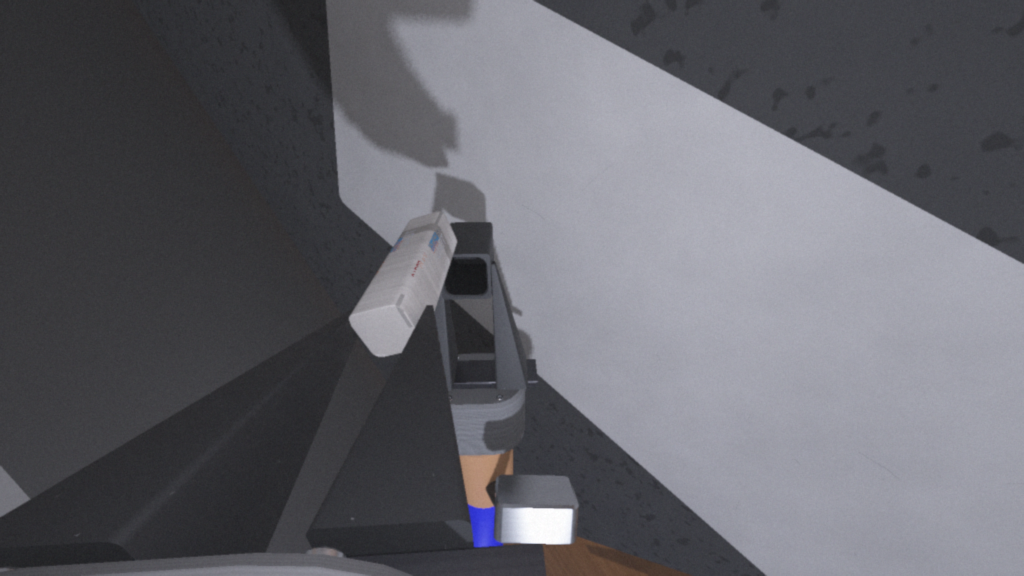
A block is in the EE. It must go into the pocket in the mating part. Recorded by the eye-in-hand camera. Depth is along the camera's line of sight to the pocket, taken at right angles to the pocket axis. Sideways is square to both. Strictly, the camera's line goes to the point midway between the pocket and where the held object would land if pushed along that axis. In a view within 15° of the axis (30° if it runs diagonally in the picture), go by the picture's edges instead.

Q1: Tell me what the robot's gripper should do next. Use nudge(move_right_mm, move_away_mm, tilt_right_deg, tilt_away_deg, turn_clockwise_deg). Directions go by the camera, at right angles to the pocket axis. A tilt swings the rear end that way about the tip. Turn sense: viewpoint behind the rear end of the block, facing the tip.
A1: nudge(23.1, 20.4, 1, -5, 17)

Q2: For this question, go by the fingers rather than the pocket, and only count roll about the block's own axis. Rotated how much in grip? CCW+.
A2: +17°

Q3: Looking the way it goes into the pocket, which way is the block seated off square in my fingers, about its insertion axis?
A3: Counterclockwise

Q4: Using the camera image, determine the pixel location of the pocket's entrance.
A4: (465, 277)

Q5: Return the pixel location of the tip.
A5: (433, 232)

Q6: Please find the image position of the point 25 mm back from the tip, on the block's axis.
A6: (421, 257)

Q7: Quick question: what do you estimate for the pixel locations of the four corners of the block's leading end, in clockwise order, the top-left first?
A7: (406, 220), (443, 209), (459, 244), (423, 254)

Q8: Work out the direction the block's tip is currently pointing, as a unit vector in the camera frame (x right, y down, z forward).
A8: [0.02, -0.59, 0.81]

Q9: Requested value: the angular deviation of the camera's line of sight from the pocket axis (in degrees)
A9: 29

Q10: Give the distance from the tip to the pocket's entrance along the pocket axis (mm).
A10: 1.8

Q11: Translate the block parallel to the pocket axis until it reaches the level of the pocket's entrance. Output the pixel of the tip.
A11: (433, 231)

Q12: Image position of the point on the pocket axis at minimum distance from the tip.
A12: (465, 279)

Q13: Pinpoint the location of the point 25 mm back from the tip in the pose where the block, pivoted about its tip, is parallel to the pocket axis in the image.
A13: (423, 253)
